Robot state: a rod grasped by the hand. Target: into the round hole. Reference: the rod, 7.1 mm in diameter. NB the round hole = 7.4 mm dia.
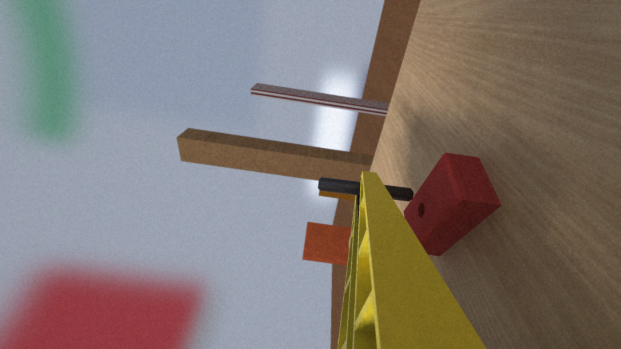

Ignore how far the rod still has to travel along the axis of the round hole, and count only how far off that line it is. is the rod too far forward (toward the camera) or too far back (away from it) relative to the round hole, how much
too far back, 2.0 mm

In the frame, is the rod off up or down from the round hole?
up

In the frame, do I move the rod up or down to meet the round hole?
down
